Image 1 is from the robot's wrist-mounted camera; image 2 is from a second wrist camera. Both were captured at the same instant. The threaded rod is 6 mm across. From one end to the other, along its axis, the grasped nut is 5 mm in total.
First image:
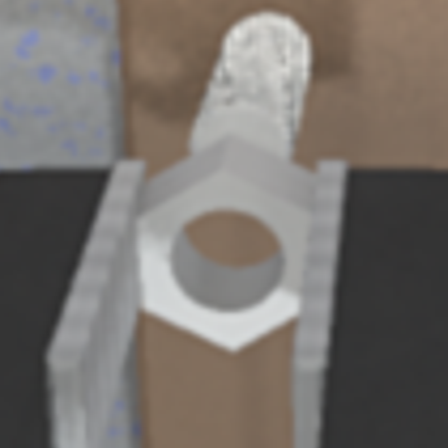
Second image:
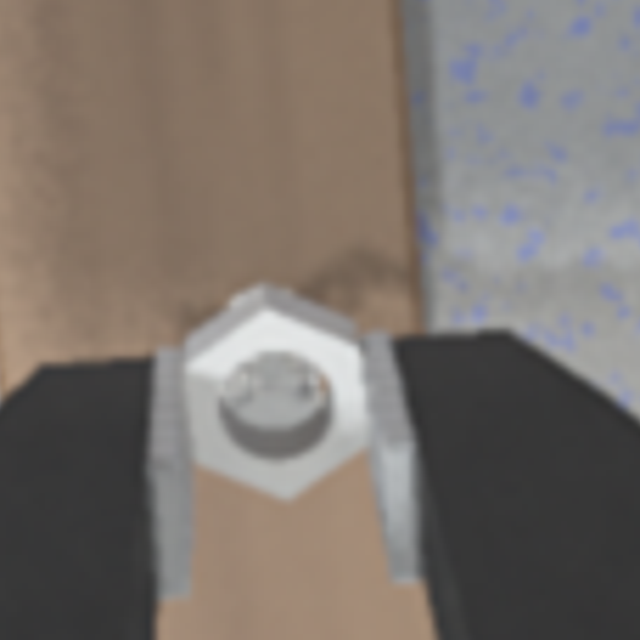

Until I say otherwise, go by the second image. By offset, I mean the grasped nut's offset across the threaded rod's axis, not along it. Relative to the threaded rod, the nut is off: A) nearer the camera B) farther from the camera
A
